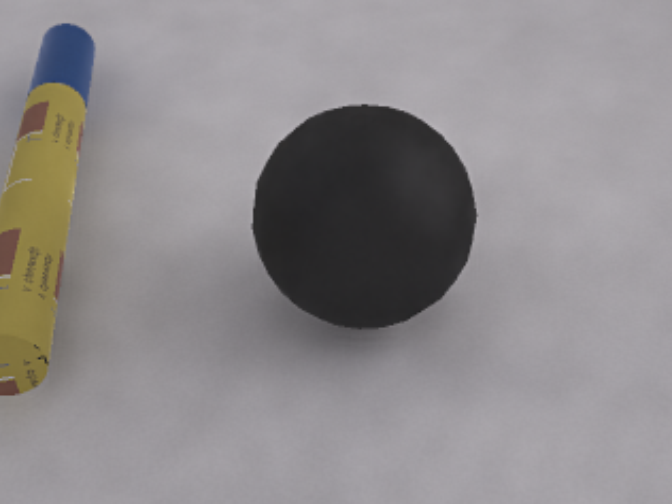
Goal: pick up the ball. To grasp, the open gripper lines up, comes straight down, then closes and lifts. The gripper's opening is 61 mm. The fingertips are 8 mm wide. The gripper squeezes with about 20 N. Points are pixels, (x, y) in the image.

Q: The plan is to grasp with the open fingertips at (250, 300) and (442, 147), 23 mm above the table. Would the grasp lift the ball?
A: Yes
